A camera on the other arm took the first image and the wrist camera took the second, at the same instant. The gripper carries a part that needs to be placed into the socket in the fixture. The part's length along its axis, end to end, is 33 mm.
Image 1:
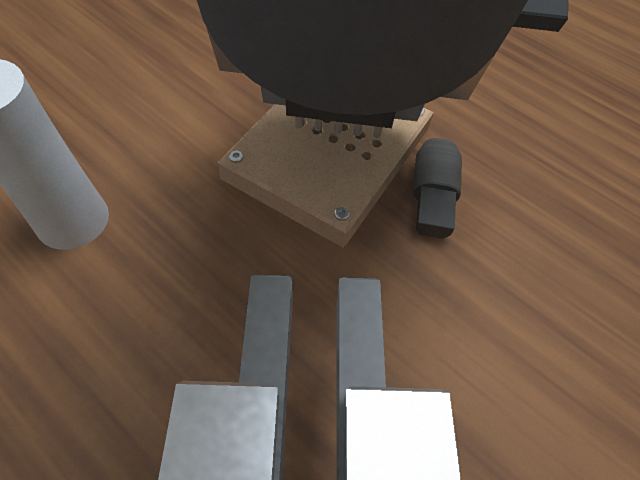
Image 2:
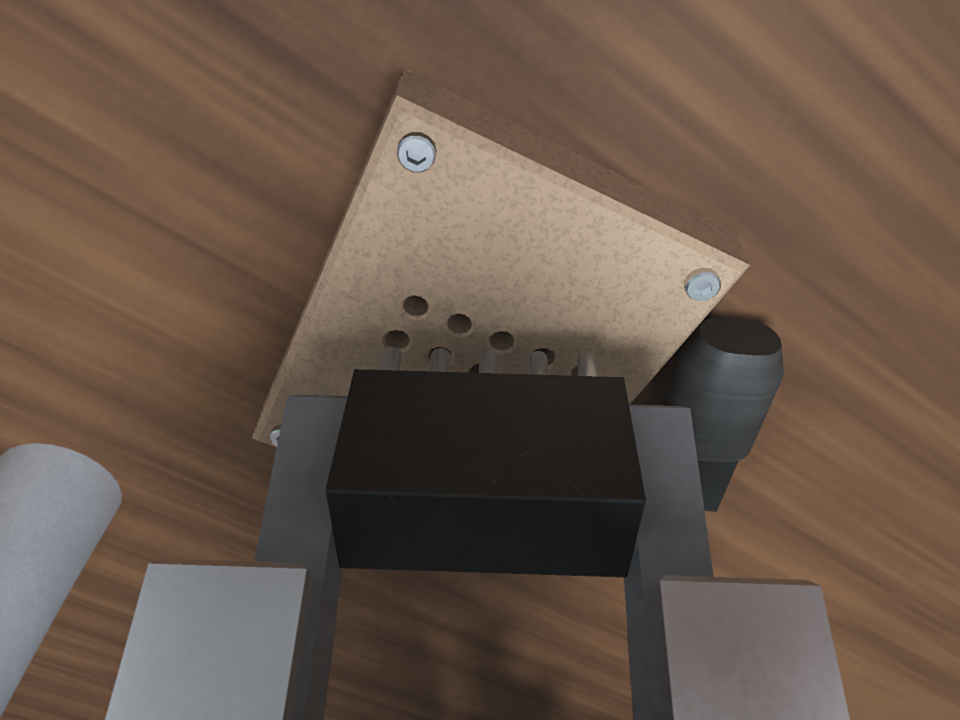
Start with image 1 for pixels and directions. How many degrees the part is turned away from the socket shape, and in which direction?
25° counterclockwise

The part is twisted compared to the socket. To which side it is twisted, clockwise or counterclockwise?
Counterclockwise
